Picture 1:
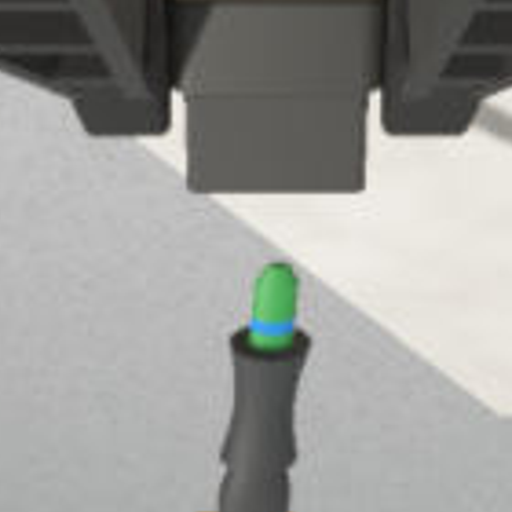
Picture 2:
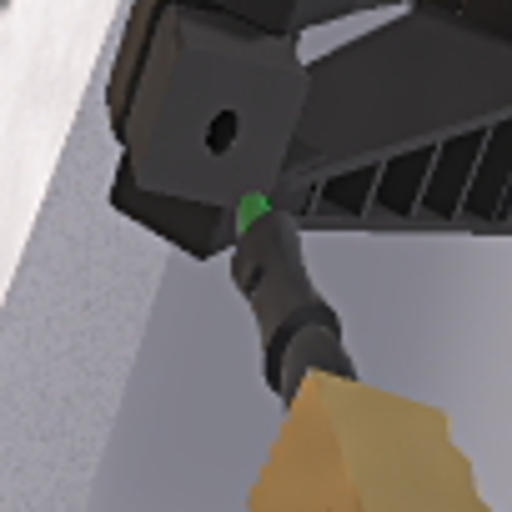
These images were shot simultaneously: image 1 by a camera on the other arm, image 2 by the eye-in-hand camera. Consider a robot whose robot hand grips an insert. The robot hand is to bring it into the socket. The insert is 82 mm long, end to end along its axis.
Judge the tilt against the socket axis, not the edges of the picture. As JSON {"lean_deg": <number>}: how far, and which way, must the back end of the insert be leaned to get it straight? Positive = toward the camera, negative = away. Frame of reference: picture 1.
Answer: {"lean_deg": 2}

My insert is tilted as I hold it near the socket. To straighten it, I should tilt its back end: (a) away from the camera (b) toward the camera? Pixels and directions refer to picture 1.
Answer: b

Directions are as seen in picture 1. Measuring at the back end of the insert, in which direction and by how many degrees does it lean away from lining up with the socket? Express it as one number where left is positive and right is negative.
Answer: +4°

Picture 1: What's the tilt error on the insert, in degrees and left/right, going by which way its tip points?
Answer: 4° right

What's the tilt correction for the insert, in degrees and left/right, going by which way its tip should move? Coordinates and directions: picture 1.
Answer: 4° left
